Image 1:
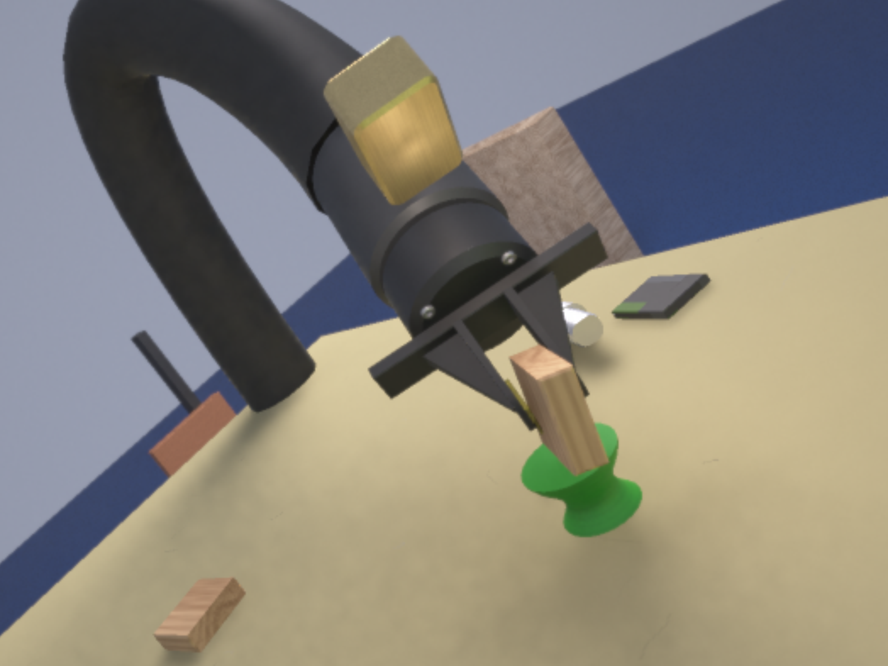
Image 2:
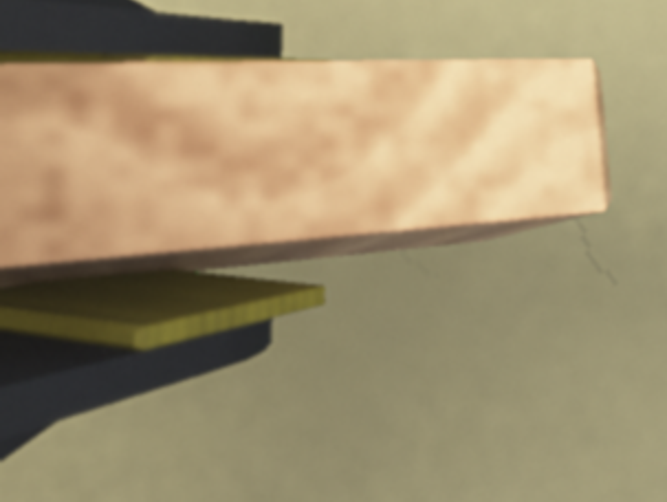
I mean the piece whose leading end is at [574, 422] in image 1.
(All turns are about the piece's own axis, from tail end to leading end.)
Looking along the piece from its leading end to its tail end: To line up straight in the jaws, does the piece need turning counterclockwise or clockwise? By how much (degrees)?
counterclockwise, 12°
